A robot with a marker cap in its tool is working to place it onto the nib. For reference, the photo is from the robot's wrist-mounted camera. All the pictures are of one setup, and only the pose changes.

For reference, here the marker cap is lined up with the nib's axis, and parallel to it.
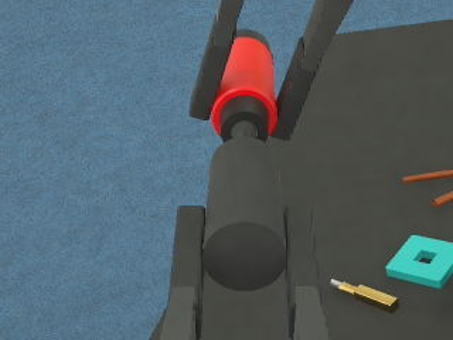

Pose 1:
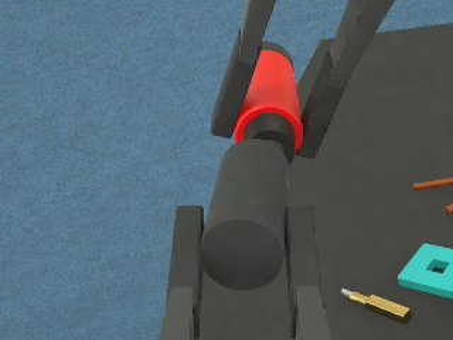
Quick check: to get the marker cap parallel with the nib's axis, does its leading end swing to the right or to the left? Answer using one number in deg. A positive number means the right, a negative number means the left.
-5
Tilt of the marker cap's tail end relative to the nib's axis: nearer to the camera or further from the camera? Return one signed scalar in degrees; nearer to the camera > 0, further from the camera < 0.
2

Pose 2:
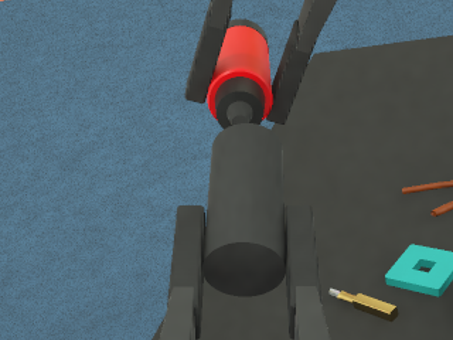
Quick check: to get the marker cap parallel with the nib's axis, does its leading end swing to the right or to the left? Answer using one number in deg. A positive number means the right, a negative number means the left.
-1
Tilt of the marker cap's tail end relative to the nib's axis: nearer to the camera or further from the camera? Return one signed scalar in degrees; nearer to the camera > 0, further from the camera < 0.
-15
